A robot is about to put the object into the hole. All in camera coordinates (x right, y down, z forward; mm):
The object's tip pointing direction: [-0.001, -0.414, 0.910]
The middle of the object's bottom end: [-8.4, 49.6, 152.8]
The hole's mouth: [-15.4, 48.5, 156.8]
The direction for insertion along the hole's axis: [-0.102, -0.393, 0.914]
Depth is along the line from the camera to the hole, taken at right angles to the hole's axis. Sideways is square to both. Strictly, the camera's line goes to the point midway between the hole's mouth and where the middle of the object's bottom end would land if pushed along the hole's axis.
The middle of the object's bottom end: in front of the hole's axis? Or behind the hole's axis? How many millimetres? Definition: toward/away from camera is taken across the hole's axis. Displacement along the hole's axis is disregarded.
0.6 mm in front
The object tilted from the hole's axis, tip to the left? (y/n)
No
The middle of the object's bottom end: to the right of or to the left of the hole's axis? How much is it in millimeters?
6.5 mm right
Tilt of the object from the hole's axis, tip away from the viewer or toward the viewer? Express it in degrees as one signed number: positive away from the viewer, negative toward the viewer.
-1
